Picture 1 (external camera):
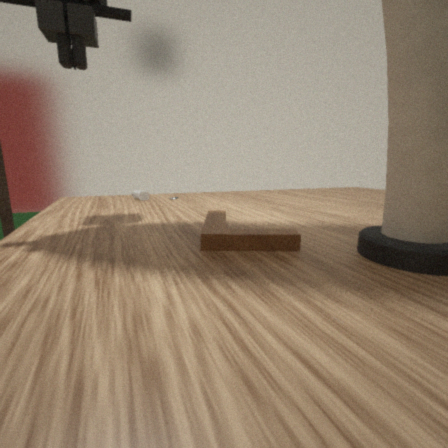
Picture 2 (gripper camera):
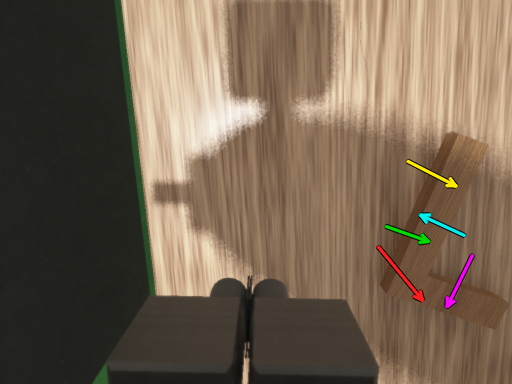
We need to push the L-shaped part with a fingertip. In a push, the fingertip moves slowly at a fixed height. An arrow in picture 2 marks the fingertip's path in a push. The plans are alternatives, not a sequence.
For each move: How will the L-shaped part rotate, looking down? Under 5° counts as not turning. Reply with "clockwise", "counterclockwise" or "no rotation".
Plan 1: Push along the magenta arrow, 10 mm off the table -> clockwise
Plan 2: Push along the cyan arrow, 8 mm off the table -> counterclockwise
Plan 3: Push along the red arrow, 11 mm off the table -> counterclockwise
